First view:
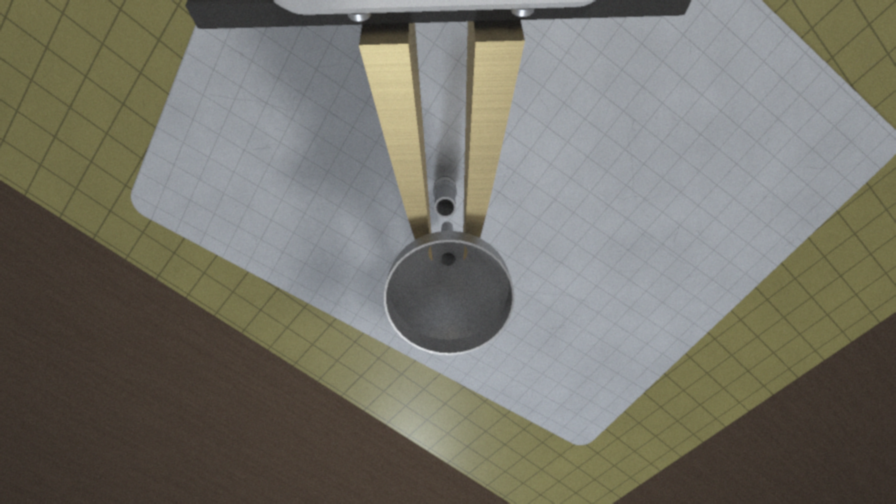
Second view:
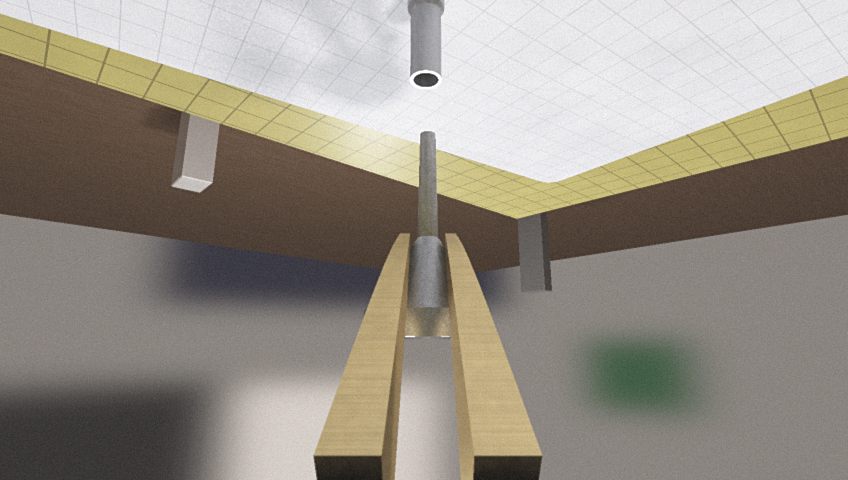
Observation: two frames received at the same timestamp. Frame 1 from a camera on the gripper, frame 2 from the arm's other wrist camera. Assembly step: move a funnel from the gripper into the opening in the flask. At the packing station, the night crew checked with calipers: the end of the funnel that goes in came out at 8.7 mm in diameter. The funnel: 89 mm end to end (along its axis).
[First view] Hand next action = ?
Move the funnel 4.9 mm toward the viewer. Then push it straight in.
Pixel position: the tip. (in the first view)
(447, 227)
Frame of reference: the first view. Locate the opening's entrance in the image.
(445, 207)
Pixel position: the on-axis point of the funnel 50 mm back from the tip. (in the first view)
(448, 261)
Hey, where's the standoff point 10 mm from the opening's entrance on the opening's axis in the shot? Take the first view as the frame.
(445, 212)
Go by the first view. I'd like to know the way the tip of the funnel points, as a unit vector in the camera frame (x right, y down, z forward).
[-0.01, -0.38, 0.92]
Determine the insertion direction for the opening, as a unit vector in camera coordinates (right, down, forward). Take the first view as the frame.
[-0.01, -0.38, 0.92]
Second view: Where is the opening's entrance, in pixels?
(425, 80)
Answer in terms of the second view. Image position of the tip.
(427, 134)
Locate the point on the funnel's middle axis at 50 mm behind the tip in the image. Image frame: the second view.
(427, 243)
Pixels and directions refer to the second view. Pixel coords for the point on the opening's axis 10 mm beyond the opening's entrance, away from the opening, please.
(425, 100)
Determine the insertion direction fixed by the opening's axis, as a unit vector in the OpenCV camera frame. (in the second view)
[0.00, -0.97, 0.23]
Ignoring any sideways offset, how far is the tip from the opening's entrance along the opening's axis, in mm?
24.0 mm
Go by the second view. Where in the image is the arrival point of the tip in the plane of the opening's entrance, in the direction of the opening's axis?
(427, 86)
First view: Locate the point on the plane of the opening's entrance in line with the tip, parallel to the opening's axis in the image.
(446, 214)
